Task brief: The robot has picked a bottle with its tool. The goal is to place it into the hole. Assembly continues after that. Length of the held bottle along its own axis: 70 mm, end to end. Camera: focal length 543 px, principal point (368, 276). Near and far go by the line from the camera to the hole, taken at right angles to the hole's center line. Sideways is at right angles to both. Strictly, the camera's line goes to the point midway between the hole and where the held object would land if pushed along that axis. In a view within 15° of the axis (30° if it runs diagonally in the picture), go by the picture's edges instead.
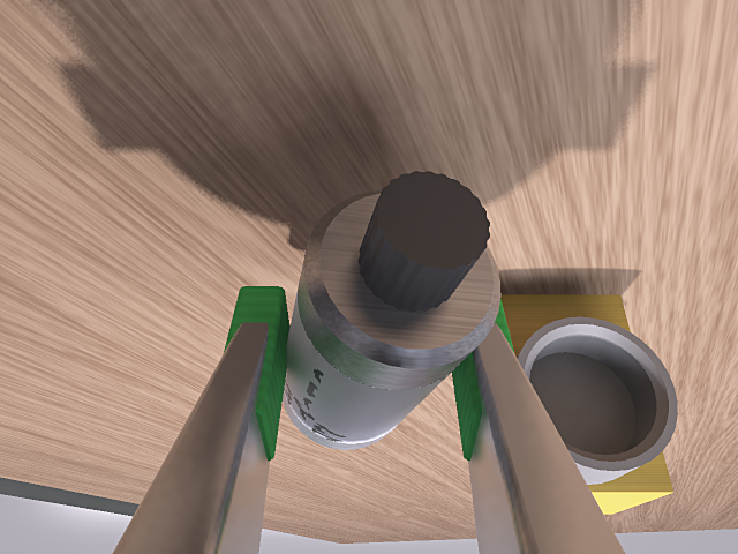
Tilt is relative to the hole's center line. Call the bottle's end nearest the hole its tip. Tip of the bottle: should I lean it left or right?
Right.
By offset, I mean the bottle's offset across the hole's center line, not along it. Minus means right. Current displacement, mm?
53.4 mm
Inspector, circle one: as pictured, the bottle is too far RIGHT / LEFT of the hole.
Left
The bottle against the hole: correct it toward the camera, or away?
away
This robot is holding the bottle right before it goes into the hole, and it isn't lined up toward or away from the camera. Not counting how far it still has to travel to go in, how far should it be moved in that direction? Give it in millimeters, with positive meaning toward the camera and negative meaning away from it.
-33.4 mm
